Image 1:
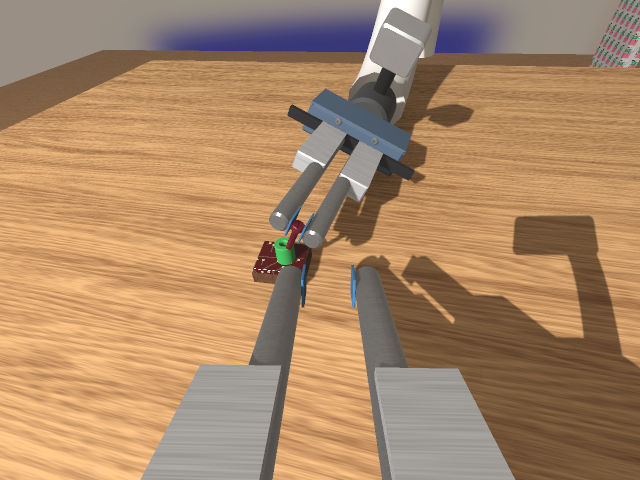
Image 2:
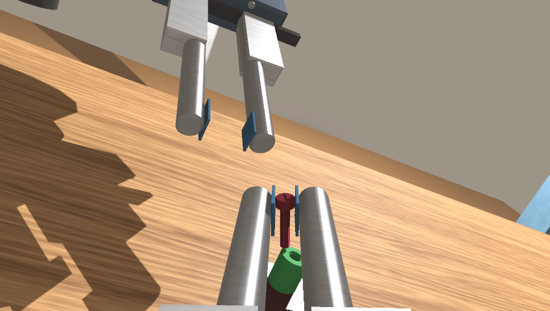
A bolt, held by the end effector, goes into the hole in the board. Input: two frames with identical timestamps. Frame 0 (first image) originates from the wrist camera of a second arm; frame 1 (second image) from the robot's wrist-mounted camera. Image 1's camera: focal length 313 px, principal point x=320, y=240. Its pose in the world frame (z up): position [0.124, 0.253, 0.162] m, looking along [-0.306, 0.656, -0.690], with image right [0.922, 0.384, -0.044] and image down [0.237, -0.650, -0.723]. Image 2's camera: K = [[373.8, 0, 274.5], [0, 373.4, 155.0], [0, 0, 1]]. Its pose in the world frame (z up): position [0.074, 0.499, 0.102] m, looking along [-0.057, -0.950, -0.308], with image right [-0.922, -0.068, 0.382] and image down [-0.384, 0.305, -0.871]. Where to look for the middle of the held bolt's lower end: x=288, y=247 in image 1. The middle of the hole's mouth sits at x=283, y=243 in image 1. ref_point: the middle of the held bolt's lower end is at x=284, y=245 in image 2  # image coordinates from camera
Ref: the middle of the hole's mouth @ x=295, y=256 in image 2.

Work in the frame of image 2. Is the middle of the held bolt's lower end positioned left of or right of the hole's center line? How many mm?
left, 5.5 mm

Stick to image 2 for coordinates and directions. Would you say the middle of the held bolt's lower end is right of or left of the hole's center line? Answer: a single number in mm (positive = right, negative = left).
-5.5

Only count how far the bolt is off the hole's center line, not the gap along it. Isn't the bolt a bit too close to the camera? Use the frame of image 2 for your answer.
No

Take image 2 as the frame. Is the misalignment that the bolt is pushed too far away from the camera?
Yes

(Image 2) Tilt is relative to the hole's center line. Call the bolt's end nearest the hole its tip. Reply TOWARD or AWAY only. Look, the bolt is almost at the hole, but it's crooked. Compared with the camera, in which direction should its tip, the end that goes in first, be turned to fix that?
TOWARD

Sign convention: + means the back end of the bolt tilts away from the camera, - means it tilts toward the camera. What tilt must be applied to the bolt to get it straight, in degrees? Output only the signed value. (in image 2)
+9

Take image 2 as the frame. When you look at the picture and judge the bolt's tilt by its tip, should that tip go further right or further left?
The tip should go further left.

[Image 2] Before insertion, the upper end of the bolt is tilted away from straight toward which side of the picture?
Left
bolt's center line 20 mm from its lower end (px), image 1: x=297, y=226
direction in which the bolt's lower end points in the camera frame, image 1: [-0.34, 0.62, 0.71]
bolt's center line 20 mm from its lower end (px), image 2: x=285, y=200
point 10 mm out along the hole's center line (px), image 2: x=305, y=235
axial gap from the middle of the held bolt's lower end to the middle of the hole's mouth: 0.9 mm
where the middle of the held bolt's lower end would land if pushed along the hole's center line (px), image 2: x=284, y=247
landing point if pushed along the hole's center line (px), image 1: x=288, y=248
